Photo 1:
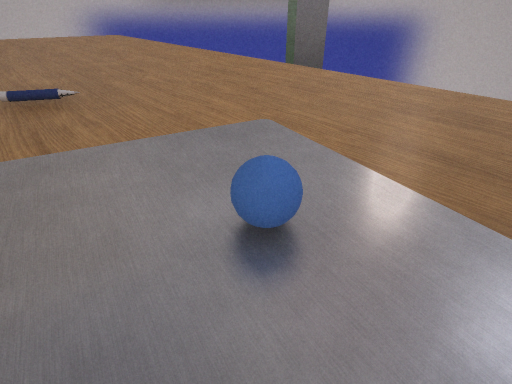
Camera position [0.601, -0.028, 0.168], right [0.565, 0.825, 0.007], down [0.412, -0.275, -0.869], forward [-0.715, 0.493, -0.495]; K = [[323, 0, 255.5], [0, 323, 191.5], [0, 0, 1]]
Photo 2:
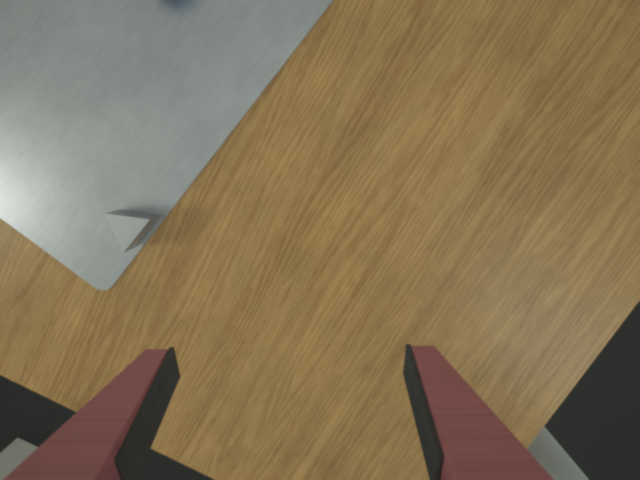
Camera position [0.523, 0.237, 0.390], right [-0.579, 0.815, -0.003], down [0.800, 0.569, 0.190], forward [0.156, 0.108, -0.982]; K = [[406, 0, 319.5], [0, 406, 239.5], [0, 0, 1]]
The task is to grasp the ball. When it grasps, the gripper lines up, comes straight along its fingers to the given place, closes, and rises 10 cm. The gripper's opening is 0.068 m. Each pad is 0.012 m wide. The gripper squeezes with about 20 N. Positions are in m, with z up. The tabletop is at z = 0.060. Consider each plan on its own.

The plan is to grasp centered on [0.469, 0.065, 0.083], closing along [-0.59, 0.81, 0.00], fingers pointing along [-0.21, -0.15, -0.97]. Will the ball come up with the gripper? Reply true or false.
true

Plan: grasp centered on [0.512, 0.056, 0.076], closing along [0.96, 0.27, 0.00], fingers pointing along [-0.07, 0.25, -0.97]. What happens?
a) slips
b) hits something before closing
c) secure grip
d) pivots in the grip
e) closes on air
b

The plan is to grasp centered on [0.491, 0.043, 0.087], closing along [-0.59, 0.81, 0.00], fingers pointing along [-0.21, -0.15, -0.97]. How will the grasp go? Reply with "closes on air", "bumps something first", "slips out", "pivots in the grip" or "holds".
bumps something first

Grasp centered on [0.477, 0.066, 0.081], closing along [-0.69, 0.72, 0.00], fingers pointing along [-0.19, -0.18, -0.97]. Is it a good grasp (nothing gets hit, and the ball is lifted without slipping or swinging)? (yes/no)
yes
